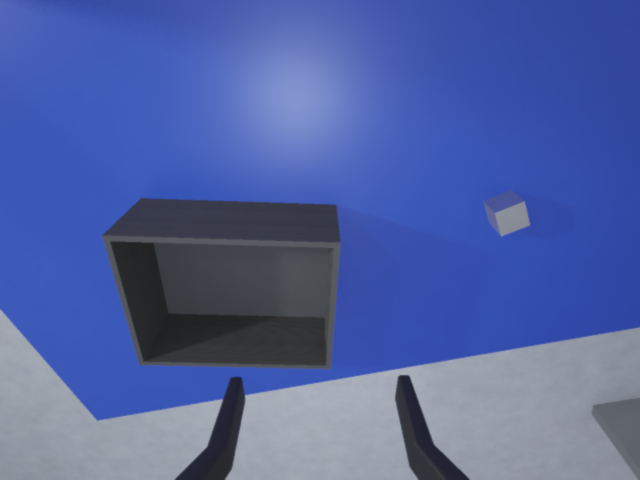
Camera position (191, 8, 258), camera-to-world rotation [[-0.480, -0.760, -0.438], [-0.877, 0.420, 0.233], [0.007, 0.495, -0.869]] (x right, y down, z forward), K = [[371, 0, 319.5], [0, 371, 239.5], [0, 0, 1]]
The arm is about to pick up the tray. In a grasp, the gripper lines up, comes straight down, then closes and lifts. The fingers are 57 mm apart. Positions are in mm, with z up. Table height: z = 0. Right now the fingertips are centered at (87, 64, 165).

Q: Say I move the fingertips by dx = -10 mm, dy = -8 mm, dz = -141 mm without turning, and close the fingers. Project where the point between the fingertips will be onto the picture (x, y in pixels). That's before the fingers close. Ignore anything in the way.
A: (334, 225)

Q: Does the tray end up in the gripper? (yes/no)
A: no
